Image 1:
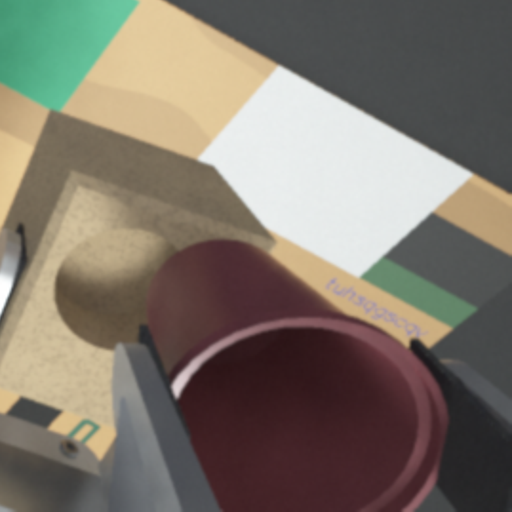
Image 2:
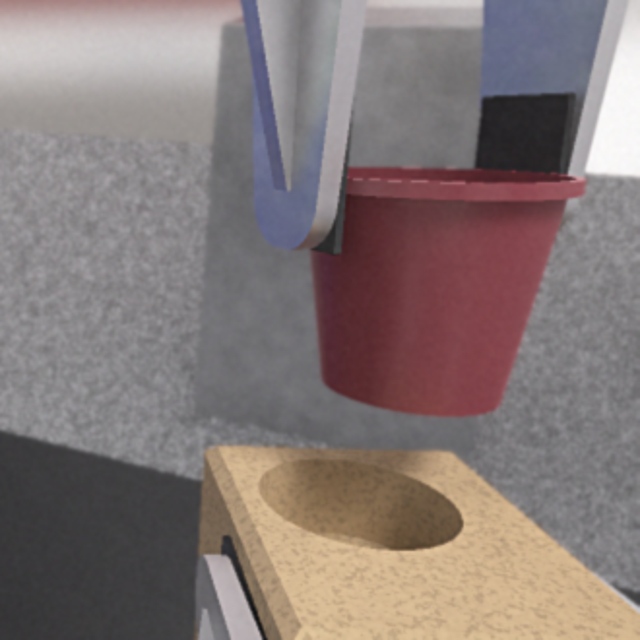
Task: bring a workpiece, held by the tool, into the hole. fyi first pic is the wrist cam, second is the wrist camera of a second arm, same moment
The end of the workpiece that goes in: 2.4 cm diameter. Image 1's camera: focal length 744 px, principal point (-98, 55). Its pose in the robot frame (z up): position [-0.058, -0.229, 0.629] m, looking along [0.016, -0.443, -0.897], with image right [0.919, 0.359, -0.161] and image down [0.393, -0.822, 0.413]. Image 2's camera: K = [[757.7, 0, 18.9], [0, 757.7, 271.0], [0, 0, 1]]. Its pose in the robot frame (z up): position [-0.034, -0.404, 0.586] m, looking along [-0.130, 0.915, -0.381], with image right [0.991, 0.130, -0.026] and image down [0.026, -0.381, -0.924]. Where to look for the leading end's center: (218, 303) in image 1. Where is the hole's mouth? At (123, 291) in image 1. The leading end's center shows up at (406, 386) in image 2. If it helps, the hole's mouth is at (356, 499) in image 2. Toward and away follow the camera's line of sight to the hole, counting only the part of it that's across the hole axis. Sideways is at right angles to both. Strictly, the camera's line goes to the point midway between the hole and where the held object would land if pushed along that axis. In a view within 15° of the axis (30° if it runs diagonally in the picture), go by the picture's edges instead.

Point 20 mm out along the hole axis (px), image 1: (148, 358)
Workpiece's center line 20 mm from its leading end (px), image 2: (420, 254)
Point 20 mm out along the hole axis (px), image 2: (368, 362)
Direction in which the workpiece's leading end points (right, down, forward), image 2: [0.00, 0.98, 0.19]
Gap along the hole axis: 13.2 mm
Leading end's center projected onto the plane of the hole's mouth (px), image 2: (398, 468)
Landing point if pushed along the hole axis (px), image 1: (195, 263)
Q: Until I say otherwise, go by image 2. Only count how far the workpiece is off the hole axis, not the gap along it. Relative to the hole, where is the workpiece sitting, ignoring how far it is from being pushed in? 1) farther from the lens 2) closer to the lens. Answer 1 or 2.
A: 1
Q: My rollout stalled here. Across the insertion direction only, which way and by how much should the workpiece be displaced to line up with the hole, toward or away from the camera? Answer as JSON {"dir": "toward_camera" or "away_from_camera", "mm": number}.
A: {"dir": "toward_camera", "mm": 13.3}
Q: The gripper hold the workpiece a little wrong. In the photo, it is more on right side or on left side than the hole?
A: Right side
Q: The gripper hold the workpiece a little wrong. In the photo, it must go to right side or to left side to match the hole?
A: Left side
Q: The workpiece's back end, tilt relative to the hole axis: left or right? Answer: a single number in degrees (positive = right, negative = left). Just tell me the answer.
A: 0
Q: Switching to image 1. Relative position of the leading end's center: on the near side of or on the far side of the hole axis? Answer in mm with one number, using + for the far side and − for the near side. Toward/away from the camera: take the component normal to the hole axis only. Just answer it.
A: -0.1
